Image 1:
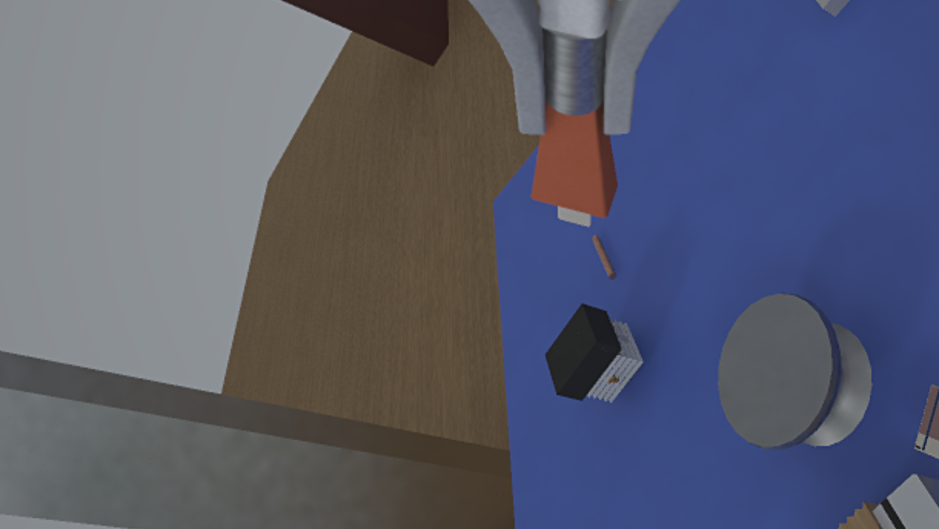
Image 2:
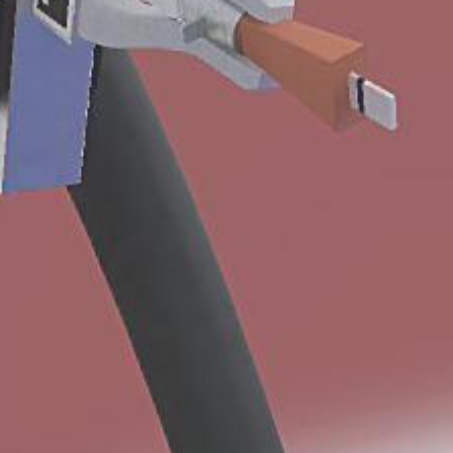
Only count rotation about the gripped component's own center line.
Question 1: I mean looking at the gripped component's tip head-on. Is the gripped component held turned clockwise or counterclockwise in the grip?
counterclockwise
